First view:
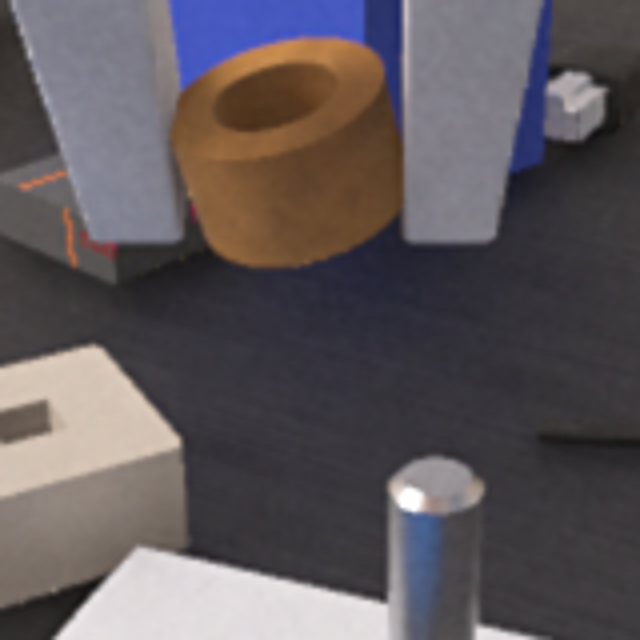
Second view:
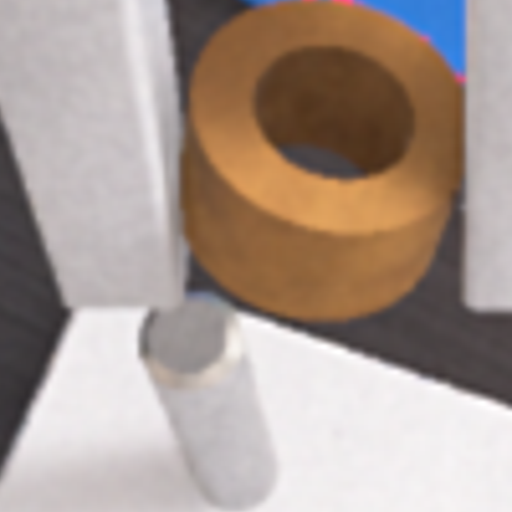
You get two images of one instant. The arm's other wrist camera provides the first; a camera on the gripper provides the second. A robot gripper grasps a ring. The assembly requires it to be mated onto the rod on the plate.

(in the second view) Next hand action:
Tilt the ring's top 15° left and 7° towards the camera, pivoting on its lower end. Shift the ring 0.0093 m left and 0.0034 m away from the camera. Then push it straight on.
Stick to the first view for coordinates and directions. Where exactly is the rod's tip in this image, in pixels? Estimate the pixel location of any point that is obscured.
[436, 477]
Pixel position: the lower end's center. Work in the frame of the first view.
[307, 204]
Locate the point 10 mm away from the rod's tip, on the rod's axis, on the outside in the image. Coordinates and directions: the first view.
[439, 367]
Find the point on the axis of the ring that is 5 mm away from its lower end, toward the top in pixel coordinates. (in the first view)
[289, 145]
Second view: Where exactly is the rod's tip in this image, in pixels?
[188, 336]
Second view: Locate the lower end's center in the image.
[307, 208]
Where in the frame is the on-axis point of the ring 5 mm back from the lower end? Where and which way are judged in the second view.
[322, 156]
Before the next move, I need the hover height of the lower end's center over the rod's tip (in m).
0.0230 m
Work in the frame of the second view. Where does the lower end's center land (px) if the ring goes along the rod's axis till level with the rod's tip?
[328, 347]
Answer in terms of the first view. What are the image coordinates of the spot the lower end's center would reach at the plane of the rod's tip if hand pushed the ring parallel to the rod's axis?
[314, 471]
